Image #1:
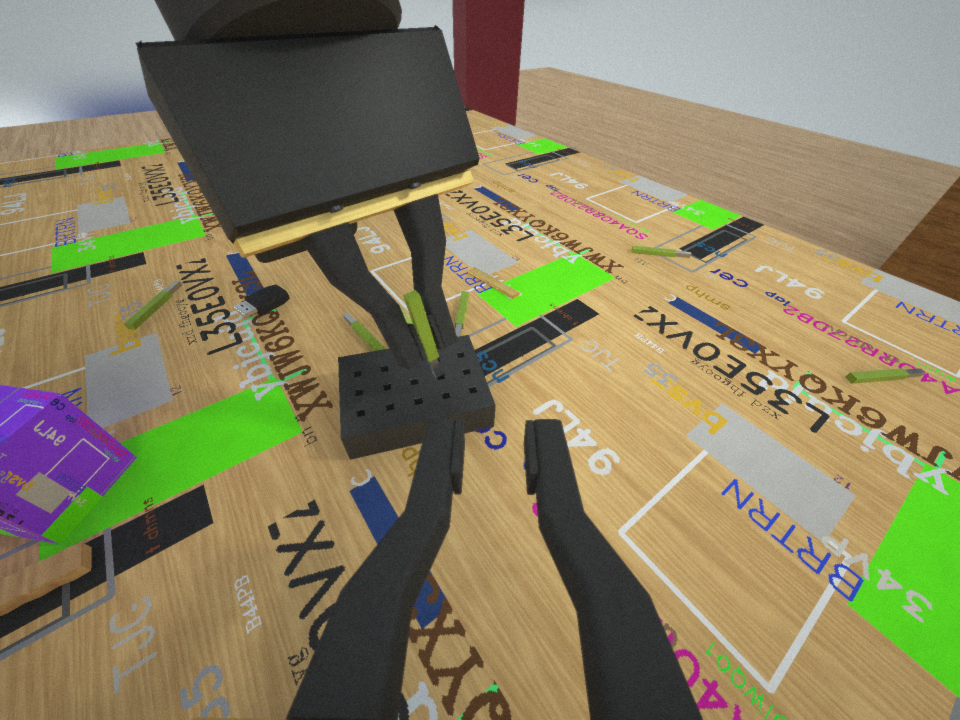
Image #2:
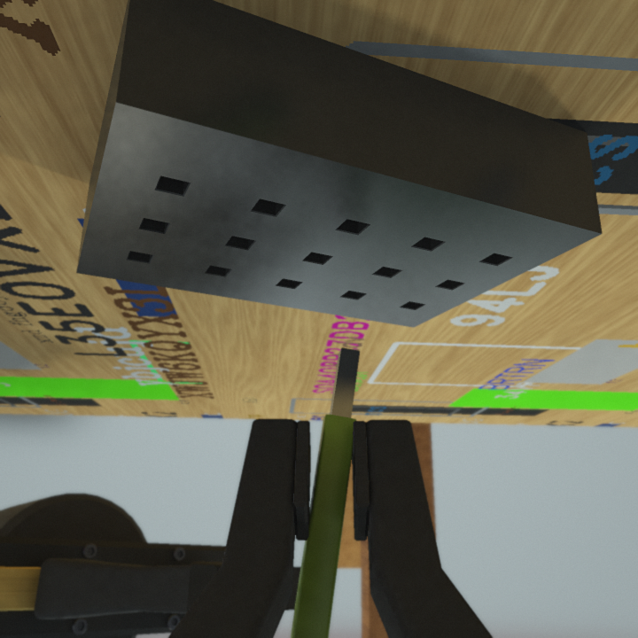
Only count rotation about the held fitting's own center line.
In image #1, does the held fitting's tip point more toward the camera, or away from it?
Away
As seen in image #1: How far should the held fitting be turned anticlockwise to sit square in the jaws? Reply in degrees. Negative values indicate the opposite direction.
+8
